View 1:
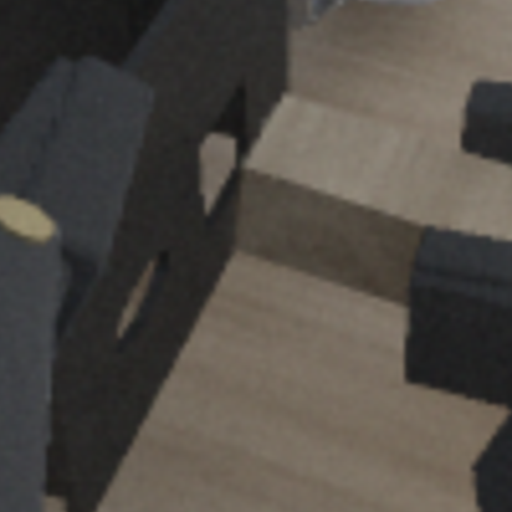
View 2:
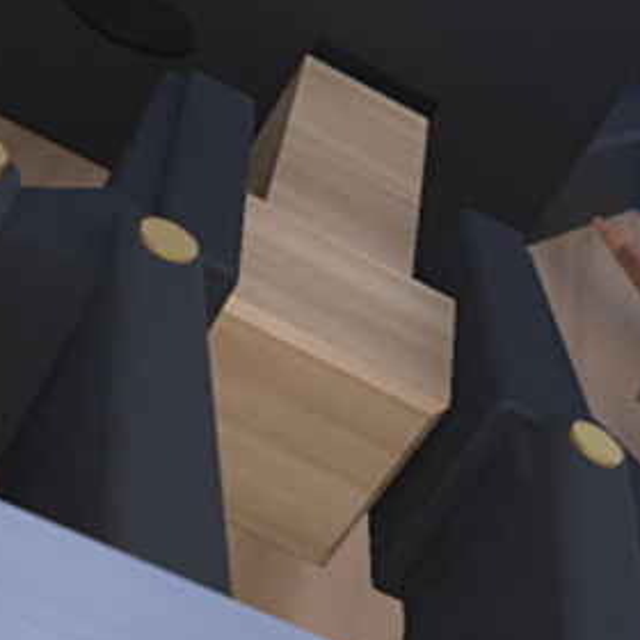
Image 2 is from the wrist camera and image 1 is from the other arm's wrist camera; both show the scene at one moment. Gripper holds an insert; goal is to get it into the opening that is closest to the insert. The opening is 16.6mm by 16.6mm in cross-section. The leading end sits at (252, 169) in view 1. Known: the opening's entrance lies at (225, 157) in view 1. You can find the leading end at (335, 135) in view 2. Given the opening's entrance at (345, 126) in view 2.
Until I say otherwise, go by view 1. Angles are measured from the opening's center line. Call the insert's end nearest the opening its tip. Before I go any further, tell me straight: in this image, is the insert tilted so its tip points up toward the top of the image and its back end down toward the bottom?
Yes
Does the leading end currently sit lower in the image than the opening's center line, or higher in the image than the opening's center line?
lower
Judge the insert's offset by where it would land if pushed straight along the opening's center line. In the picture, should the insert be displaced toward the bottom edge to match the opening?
No
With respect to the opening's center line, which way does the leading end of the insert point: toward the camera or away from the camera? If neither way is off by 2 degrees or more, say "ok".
toward
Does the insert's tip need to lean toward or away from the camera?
It needs to lean away from the camera.
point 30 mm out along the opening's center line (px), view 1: (432, 202)
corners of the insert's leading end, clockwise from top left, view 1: (274, 102), (264, 174), (230, 237), (238, 164)
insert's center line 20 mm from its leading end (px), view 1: (388, 214)
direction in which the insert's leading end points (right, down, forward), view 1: [-0.94, -0.31, 0.14]
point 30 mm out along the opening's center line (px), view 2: (338, 232)
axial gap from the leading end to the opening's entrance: 0.44 cm
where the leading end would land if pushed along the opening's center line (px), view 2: (336, 122)
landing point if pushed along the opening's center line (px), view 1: (222, 163)
